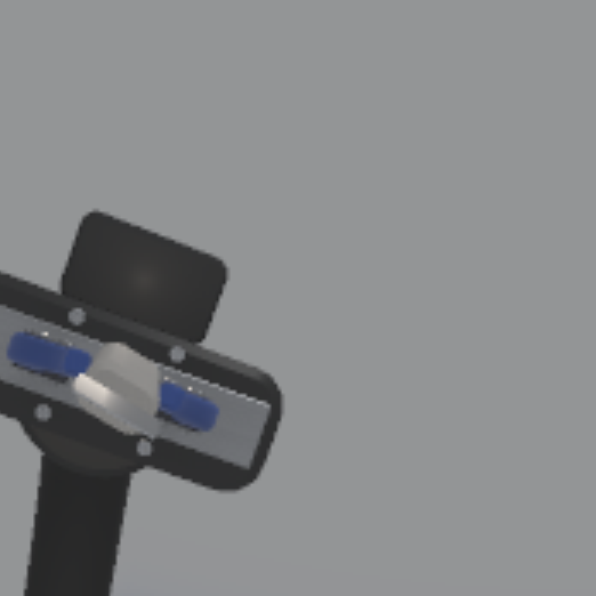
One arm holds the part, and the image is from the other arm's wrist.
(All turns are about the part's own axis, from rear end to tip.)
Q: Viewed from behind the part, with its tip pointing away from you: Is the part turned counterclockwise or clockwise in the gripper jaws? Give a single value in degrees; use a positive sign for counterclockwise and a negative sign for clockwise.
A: 11
